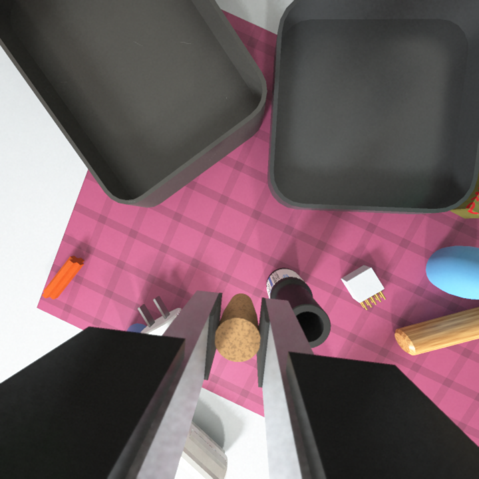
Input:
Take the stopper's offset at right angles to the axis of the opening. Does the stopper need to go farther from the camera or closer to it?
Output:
Farther from the camera, by 16.6 mm.
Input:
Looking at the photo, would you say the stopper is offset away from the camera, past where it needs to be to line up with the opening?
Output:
No
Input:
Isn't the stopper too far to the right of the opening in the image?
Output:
No
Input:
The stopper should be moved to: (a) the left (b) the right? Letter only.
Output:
b
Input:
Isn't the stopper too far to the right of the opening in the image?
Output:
No
